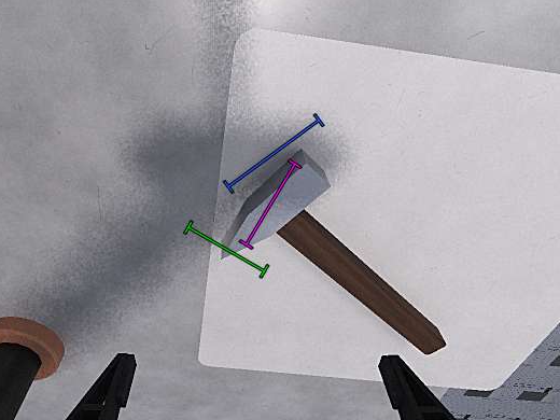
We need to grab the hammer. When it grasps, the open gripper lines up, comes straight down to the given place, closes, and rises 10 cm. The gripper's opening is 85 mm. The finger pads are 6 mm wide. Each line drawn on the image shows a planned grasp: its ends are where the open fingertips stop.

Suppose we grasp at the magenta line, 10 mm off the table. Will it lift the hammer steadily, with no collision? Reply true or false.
false
